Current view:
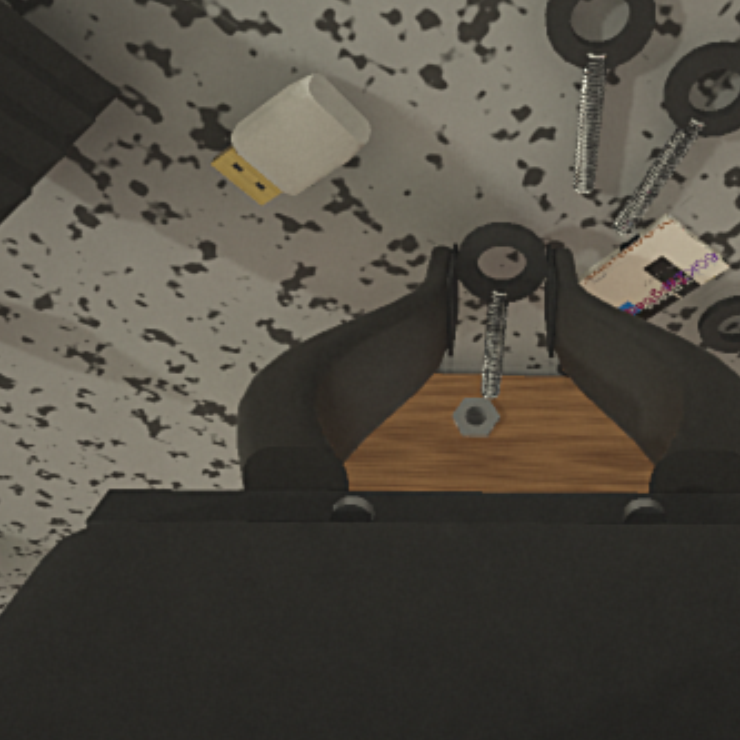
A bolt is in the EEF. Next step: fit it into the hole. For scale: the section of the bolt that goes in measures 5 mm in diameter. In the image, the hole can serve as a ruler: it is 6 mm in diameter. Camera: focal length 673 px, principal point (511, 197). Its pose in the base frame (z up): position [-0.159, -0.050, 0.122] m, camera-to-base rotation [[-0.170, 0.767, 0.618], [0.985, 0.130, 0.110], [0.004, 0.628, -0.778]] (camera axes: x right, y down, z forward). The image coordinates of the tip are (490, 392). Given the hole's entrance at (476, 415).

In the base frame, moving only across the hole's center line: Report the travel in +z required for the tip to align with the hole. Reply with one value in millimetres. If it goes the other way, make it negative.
-1.1

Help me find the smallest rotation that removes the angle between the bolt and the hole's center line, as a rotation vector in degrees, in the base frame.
[-1, 9, 2]

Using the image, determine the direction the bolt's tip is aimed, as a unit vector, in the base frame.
[0.98, 0.09, 0.16]

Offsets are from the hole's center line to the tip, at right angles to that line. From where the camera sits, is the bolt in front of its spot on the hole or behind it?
in front

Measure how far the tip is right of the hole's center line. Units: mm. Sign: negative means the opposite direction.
3.5

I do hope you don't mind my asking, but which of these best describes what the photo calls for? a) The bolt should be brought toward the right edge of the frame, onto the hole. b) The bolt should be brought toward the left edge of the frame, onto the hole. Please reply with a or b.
b

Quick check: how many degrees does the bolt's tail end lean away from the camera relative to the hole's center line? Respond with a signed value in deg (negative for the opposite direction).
9

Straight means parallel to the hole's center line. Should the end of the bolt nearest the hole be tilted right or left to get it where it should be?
right

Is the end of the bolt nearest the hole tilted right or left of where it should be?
left
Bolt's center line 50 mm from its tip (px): (505, 228)
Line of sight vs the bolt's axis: 44 deg
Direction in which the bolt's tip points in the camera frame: [-0.08, 0.87, 0.50]
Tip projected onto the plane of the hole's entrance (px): (488, 419)
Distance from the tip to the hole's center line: 3.6 mm
